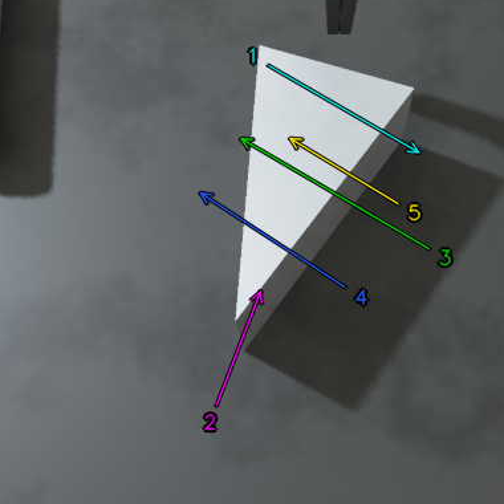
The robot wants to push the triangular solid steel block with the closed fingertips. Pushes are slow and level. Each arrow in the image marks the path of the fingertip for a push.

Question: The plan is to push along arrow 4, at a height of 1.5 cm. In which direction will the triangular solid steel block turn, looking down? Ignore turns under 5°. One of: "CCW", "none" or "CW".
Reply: CW
